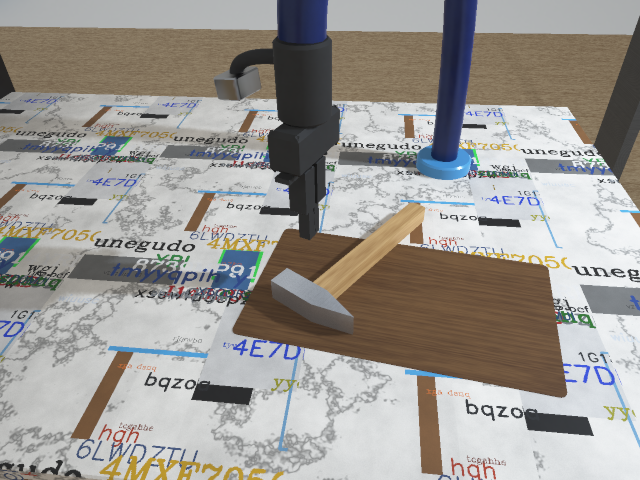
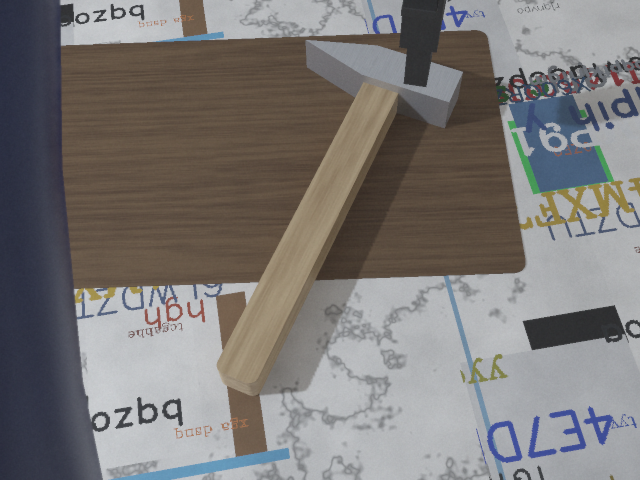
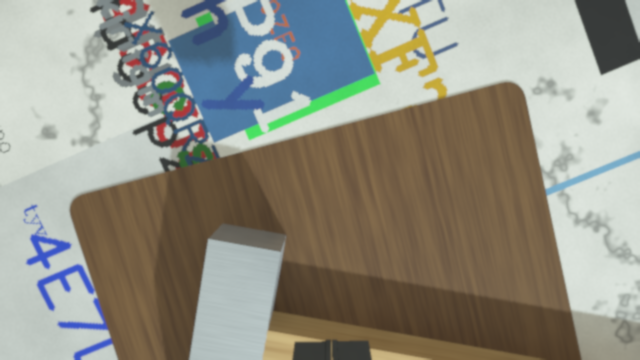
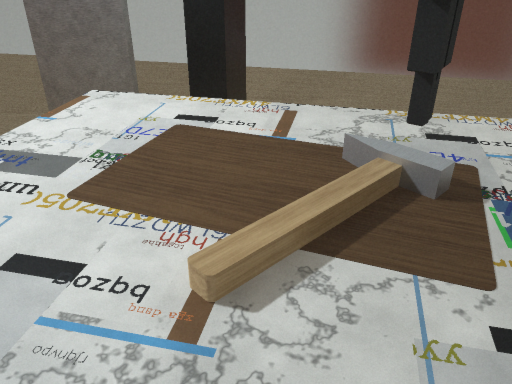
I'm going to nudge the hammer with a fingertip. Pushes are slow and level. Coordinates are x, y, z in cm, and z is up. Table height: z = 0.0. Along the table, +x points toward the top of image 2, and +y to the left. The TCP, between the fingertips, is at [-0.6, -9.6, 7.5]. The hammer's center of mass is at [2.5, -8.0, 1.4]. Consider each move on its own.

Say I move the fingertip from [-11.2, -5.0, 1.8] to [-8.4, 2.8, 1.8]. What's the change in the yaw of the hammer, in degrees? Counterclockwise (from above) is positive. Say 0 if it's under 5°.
-27

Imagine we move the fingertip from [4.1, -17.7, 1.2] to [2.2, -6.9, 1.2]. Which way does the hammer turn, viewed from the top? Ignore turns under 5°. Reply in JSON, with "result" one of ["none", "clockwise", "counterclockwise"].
{"result": "none"}

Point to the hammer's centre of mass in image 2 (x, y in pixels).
[384, 97]

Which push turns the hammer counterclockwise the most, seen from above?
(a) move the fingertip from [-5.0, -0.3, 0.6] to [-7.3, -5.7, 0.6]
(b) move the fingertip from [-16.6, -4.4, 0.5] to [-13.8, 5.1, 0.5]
(a)

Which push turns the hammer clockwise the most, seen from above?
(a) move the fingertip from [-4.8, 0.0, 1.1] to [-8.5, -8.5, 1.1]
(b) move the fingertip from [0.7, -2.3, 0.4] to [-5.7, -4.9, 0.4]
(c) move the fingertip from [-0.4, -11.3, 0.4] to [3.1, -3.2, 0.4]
(c)

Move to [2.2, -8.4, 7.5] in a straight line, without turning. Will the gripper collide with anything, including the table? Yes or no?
No

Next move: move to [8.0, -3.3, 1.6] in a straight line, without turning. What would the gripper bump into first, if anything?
The hammer
